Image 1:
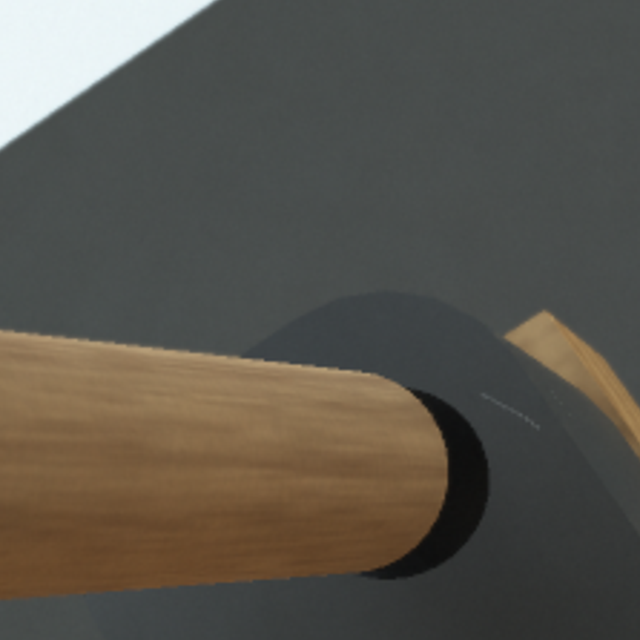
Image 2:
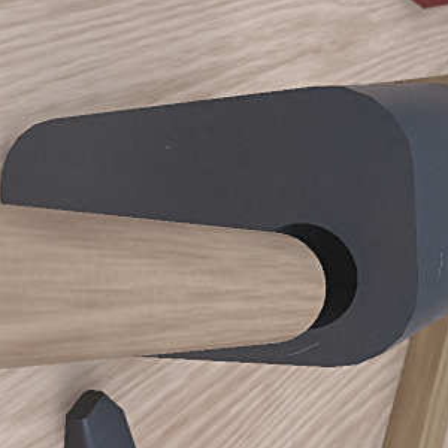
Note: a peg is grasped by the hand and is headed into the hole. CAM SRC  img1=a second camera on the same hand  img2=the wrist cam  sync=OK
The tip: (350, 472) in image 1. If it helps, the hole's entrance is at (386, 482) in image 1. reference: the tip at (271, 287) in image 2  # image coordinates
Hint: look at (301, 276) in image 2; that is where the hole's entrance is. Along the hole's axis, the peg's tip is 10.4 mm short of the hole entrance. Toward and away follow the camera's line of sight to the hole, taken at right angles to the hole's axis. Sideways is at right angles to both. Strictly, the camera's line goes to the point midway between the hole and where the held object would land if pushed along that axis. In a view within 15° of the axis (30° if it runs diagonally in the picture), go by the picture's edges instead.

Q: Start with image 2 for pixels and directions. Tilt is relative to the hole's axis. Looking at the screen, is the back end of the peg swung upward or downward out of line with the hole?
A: upward

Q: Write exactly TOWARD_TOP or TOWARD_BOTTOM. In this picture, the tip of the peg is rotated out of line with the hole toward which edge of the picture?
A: TOWARD_BOTTOM

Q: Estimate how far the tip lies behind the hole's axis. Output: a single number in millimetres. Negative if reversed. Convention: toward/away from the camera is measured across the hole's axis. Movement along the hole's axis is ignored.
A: 0.1

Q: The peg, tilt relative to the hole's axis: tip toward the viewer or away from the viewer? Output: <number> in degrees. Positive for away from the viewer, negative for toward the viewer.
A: 4

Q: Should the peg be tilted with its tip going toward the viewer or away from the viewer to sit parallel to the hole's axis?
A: Toward
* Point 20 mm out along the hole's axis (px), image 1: (312, 459)
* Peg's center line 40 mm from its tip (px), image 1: (71, 467)
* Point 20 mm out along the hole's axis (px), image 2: (241, 299)
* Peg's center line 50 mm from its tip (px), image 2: (70, 286)
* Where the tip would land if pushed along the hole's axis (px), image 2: (301, 276)
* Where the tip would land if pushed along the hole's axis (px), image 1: (386, 483)

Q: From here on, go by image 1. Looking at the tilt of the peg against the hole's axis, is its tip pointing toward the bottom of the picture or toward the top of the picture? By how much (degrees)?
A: Up, 4°

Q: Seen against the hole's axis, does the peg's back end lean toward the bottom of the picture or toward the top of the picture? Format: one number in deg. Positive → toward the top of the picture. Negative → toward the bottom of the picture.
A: -4
